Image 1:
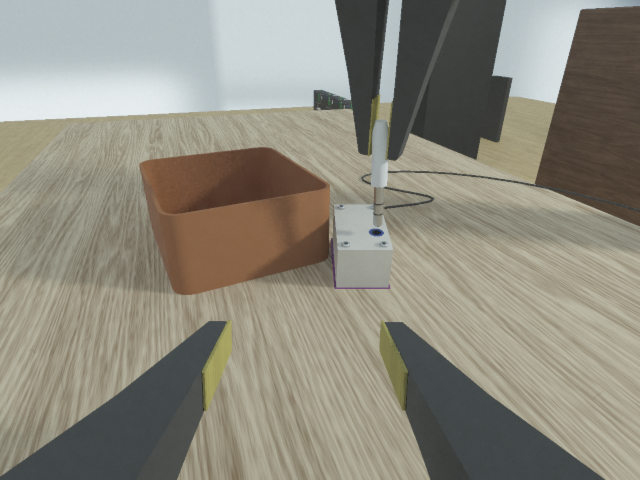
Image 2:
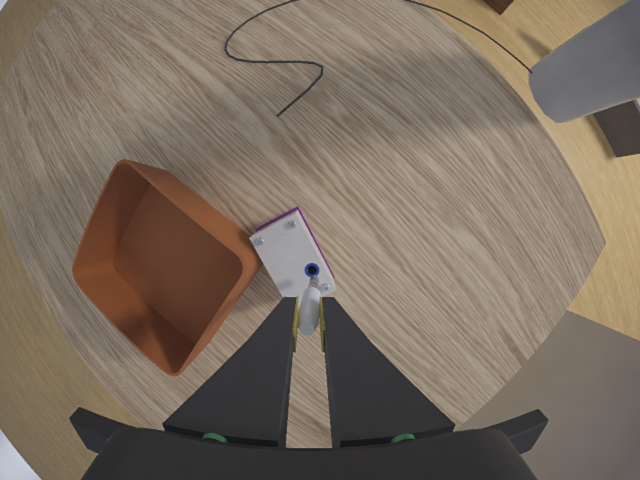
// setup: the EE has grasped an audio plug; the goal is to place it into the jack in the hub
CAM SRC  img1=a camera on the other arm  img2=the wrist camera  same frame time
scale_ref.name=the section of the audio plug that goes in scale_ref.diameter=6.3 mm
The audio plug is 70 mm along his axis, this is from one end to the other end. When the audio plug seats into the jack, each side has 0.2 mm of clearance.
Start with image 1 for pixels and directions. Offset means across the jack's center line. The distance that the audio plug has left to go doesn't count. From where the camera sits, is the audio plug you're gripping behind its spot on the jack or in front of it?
In front

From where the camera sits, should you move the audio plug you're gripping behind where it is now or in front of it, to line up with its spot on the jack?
Behind

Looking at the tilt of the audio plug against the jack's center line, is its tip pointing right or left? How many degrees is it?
Right, 3°
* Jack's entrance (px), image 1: [376, 232]
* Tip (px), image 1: [377, 225]
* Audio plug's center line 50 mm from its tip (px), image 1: [380, 154]
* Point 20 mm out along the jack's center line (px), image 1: [378, 207]
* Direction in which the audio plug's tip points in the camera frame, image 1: [0.05, 0.85, 0.53]
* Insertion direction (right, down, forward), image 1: [-0.01, 0.83, 0.55]
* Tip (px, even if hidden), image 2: [314, 278]
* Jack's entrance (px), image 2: [312, 270]
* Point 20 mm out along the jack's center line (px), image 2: [312, 279]
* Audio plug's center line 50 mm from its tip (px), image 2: [309, 310]
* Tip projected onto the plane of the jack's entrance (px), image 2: [314, 275]
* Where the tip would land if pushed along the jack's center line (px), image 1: [376, 235]
